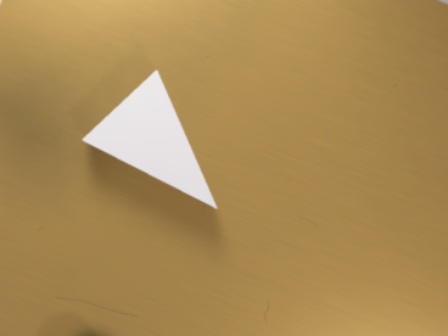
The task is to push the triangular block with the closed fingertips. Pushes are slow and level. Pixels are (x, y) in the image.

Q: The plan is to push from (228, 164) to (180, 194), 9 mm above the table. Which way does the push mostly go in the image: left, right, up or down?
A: left

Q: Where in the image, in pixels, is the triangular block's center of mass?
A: (152, 139)

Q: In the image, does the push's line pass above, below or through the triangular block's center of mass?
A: Below it

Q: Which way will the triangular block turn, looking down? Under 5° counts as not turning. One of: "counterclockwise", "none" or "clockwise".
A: clockwise
